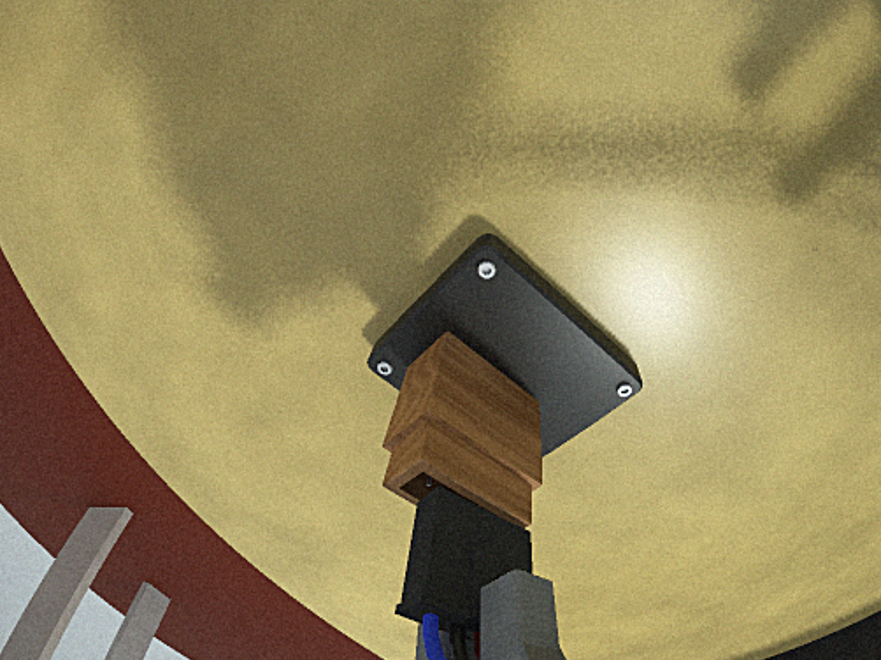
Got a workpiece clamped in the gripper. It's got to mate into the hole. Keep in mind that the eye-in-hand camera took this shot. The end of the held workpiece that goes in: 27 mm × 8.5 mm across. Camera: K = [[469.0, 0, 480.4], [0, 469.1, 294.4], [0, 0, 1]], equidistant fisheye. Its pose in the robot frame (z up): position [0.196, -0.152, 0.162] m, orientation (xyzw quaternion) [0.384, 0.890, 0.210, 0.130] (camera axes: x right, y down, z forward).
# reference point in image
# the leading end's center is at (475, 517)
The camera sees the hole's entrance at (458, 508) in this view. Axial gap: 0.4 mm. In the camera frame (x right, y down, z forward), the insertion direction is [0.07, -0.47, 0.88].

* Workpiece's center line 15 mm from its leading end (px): (472, 571)
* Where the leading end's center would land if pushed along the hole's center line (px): (475, 516)
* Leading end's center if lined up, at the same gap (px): (458, 509)

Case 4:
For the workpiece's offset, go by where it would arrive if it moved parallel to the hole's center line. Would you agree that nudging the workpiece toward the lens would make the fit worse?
No

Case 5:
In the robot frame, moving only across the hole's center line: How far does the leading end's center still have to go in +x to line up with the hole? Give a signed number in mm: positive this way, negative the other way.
0.6

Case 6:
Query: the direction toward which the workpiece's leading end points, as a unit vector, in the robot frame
[0.05, 0.00, -1.00]

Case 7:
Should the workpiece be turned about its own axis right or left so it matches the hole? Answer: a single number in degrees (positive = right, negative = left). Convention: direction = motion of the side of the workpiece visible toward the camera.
3

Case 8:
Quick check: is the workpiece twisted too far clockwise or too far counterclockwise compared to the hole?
counterclockwise

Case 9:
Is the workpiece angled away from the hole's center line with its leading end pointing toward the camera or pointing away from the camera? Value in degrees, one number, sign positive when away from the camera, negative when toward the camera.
2

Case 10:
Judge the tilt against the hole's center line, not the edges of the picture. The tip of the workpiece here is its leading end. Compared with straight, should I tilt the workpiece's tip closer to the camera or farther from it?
Closer to the camera.

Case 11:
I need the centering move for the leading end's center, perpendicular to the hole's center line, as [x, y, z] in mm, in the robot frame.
[0.6, -4.8, 0.0]

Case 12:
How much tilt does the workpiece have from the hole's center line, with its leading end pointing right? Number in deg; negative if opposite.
-2

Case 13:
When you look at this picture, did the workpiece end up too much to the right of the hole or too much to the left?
right

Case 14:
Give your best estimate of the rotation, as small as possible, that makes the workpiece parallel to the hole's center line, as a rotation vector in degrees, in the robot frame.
[0, 3, 0]
